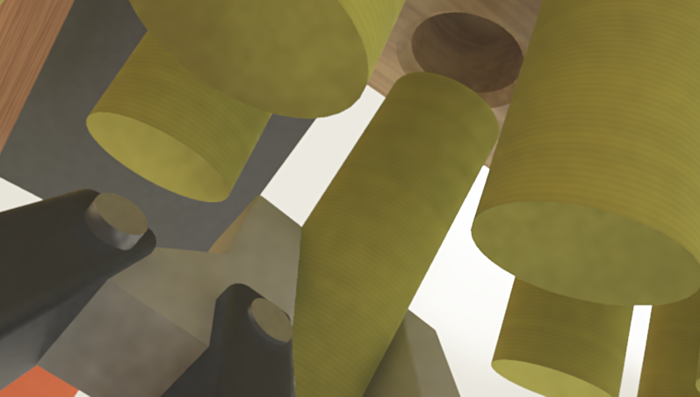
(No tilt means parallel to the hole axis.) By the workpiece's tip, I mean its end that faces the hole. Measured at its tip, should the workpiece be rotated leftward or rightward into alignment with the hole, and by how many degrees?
Leftward, 8°
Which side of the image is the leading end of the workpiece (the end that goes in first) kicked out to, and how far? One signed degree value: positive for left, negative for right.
-8°
